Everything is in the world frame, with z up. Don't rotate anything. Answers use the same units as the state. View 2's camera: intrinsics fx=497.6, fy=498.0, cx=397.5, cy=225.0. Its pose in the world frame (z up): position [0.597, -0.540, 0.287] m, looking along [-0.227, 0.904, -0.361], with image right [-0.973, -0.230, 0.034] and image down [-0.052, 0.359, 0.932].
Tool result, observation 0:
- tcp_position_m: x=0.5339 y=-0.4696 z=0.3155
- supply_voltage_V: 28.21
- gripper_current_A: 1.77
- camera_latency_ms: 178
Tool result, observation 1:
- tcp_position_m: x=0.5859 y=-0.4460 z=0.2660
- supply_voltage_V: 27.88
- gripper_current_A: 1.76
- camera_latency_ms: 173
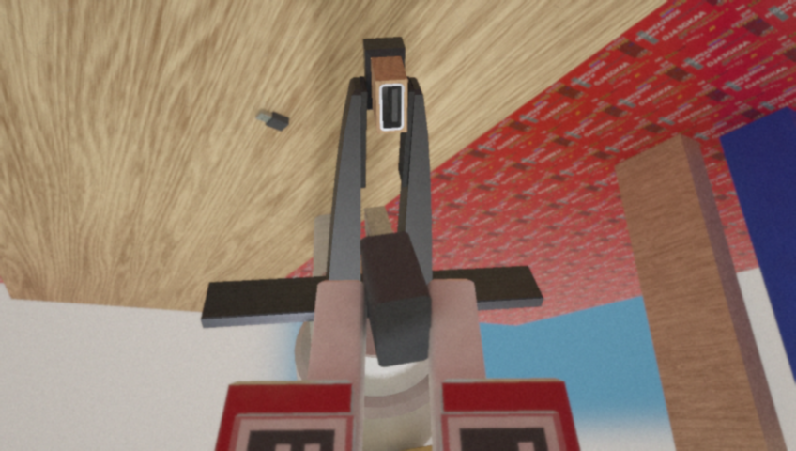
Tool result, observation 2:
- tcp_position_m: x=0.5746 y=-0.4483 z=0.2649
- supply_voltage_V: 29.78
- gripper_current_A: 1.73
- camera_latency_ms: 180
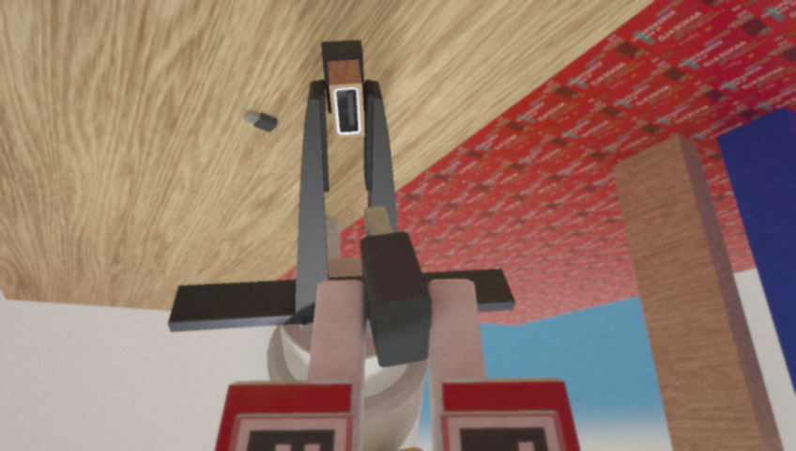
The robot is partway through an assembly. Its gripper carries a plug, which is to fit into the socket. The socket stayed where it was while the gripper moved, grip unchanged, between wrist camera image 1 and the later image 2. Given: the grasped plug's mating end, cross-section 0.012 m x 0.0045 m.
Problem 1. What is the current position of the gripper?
x=0.5746 y=-0.4483 z=0.2649
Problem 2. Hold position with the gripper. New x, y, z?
x=0.5746 y=-0.4483 z=0.2649
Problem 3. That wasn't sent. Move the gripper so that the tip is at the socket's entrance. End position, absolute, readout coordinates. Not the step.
x=0.5792 y=-0.4374 z=0.2283
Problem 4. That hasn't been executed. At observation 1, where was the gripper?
x=0.5859 y=-0.4460 z=0.2660
